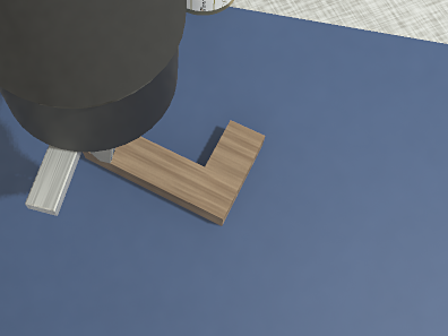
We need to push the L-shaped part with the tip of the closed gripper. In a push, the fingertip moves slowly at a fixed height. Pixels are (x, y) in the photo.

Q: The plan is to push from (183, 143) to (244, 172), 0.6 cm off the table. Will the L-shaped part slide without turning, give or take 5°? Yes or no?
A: No
